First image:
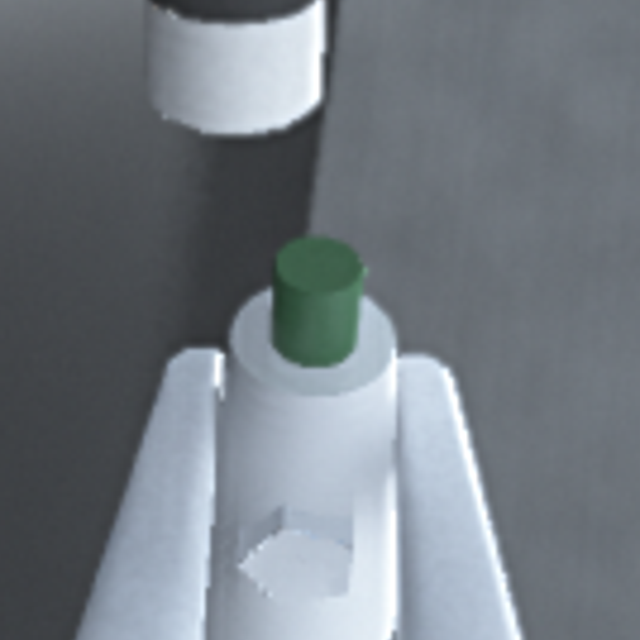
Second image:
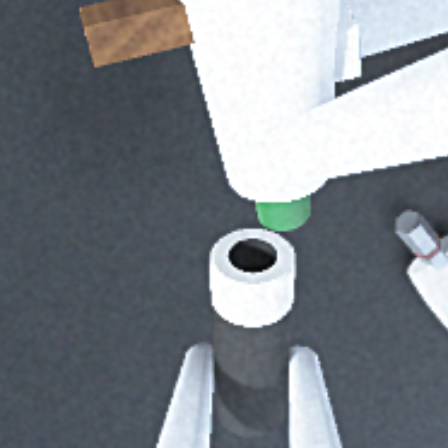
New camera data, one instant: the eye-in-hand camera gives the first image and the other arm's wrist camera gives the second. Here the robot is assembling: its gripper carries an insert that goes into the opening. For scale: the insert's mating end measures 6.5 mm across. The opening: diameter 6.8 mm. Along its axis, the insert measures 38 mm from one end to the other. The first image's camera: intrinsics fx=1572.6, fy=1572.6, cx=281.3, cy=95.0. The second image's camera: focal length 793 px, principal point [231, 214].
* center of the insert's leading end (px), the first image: [319, 264]
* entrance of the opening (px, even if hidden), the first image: [233, 94]
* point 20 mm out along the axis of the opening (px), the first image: [232, 330]
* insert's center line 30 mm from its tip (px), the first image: [298, 541]
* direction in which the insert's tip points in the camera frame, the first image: [0.04, -0.82, -0.57]
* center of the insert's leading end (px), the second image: [284, 214]
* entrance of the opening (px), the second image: [252, 255]
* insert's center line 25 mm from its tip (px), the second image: [263, 30]
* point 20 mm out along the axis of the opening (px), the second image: [253, 136]
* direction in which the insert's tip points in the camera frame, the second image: [0.13, 0.75, 0.65]
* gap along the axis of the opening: 12.3 mm
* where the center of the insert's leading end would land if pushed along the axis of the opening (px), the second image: [281, 284]
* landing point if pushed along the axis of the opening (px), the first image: [324, 112]

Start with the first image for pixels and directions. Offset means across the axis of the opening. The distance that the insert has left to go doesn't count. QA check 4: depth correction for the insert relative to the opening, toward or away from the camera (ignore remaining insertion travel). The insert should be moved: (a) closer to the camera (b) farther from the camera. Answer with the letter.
b

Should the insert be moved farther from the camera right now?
Yes

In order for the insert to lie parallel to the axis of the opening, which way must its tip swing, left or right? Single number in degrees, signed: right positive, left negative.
-2

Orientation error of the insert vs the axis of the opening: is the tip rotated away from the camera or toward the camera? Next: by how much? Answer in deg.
toward, 7°

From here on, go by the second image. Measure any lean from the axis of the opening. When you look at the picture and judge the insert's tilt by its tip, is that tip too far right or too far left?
The tip is too far right.
